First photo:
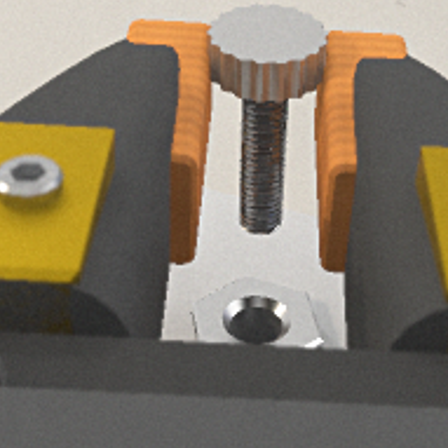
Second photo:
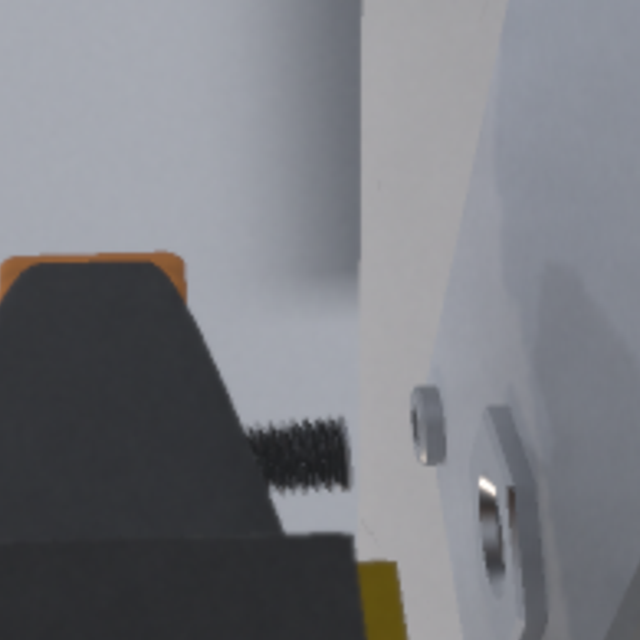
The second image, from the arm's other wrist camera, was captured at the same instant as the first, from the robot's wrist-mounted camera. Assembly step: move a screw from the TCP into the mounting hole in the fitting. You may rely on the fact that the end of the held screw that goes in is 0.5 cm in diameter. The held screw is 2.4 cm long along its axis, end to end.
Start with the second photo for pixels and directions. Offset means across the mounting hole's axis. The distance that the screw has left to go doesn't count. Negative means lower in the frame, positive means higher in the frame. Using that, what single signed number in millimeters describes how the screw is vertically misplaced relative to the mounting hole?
+5.5 mm
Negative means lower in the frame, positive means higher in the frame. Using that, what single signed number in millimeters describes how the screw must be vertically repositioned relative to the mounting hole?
-5.5 mm
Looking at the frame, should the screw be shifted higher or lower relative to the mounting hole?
Lower
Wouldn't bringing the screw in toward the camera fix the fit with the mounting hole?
Yes
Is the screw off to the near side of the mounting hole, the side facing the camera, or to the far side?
far
